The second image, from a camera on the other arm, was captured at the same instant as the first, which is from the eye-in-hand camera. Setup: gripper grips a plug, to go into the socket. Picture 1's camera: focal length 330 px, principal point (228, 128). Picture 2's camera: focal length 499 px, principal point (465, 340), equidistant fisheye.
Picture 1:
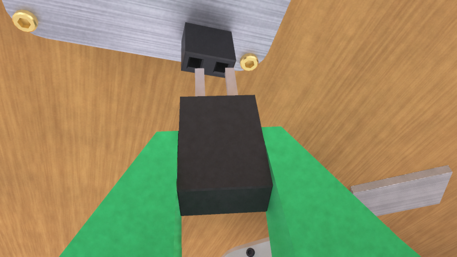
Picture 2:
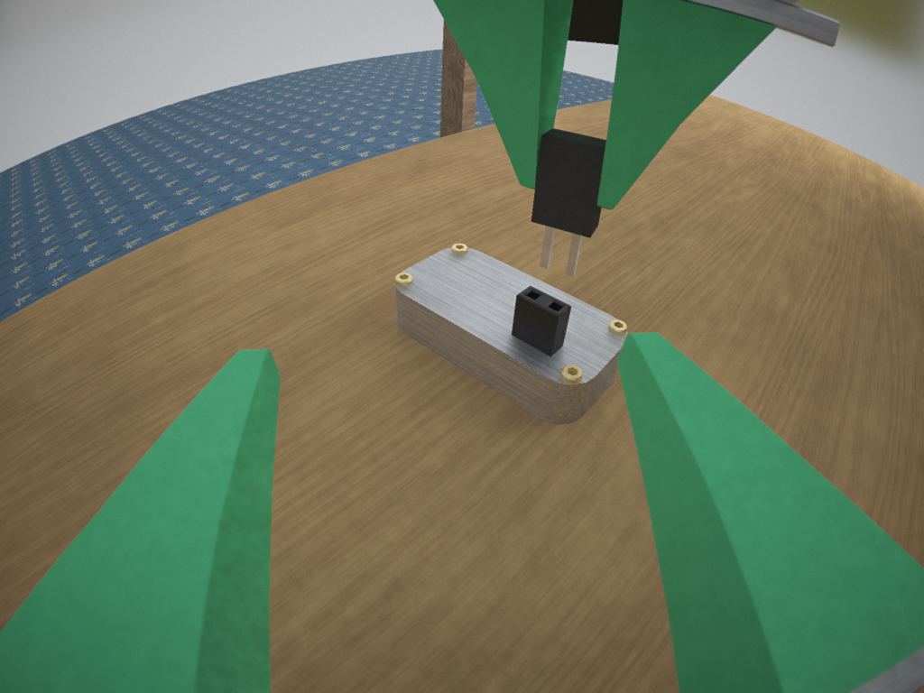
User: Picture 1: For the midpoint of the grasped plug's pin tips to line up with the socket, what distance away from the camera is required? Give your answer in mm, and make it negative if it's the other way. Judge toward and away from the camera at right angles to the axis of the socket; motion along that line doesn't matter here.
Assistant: 5

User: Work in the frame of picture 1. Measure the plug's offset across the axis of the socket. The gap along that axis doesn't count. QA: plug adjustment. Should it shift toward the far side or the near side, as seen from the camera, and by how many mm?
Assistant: Far side, 5 mm

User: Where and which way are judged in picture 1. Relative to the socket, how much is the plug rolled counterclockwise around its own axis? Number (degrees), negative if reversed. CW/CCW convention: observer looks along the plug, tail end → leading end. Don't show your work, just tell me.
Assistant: 14

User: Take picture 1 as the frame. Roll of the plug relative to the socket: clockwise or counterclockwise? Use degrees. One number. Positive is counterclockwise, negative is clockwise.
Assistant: 14

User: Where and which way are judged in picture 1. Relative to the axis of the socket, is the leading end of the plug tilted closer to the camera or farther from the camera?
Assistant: Farther

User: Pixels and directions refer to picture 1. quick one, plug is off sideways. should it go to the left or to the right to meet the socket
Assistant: to the left

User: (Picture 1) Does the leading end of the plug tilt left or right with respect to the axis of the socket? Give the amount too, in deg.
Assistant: 0 degrees
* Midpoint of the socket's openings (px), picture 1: (208, 66)
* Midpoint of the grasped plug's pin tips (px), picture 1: (214, 71)
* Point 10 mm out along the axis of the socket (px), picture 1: (210, 89)
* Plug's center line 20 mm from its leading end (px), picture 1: (218, 125)
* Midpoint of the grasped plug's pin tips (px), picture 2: (557, 269)
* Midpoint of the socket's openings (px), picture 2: (544, 299)
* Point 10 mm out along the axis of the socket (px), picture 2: (548, 271)
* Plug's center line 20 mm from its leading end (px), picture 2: (567, 207)
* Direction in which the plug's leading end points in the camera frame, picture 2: [-0.05, 0.78, 0.62]
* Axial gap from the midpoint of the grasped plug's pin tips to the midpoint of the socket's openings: 8 mm
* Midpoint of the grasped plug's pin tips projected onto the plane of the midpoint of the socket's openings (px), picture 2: (553, 293)
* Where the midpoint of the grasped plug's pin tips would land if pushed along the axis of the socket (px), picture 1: (212, 53)

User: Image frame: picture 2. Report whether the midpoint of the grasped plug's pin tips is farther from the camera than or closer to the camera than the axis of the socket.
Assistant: Farther

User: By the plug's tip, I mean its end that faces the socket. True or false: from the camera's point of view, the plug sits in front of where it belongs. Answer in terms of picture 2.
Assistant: False
